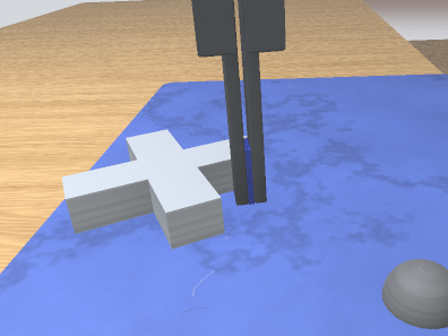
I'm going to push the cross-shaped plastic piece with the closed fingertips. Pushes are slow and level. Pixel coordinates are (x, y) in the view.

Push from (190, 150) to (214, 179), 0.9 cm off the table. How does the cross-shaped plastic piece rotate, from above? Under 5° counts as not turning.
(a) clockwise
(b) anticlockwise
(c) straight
a

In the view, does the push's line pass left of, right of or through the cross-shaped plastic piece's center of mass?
Right of it
